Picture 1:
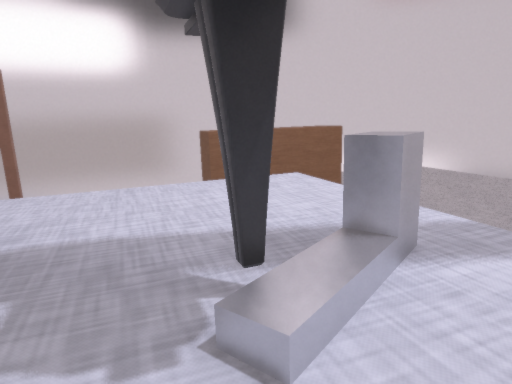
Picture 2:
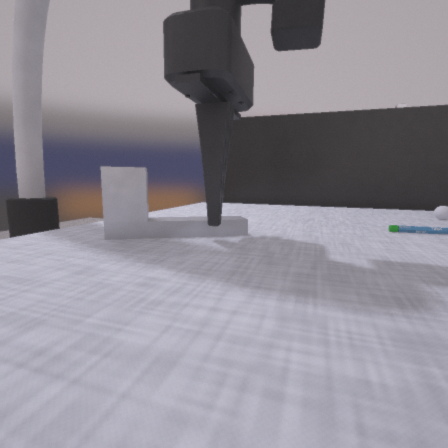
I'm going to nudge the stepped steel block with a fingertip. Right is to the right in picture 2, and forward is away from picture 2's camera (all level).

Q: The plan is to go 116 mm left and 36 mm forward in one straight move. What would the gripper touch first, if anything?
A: The stepped steel block
